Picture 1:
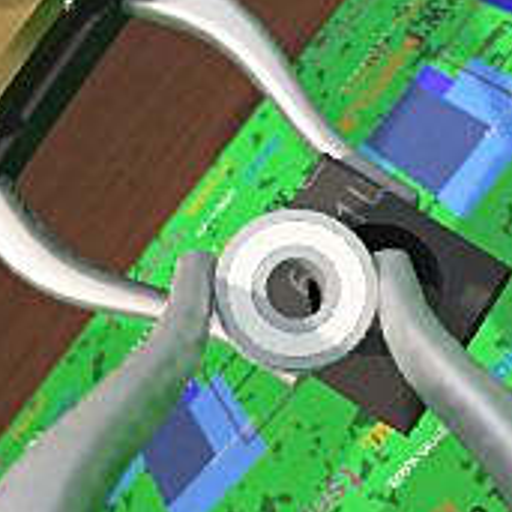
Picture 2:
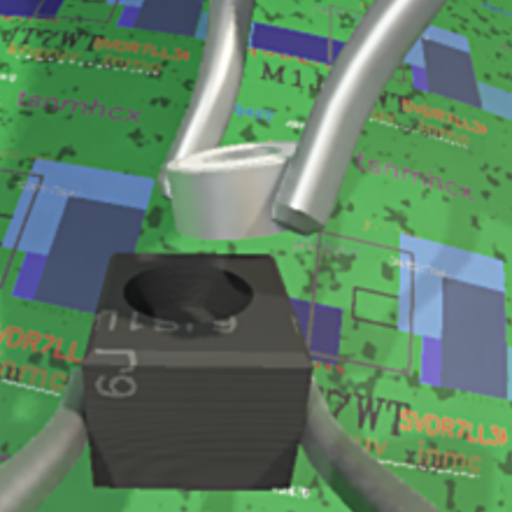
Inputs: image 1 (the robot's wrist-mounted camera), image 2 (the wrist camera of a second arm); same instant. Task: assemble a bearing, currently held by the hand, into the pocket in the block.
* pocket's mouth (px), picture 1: (376, 289)
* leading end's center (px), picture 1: (292, 298)
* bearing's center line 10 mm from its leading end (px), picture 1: (296, 289)
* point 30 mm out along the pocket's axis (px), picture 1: (376, 276)
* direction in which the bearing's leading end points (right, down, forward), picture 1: [-0.04, 0.32, 0.95]
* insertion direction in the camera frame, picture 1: [0.14, 0.23, 0.96]
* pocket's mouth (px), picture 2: (188, 290)
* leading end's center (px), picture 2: (249, 216)
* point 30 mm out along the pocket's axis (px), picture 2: (190, 141)
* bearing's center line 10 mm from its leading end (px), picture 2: (241, 158)
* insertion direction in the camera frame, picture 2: [0.02, 0.88, 0.47]
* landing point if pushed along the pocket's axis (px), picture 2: (242, 316)
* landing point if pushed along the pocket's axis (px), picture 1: (303, 303)

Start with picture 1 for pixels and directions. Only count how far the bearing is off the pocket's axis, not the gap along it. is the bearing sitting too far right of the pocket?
no

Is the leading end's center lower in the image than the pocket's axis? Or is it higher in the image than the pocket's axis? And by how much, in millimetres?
lower, 2 mm

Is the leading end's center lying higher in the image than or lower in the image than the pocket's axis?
lower

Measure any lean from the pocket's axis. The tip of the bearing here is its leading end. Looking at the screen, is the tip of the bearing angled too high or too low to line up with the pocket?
Too low

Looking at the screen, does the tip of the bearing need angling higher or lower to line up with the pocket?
Higher

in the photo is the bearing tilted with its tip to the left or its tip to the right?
left

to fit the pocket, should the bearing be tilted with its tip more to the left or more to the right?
right

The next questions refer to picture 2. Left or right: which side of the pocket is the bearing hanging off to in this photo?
right

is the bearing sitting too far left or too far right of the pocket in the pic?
too far right
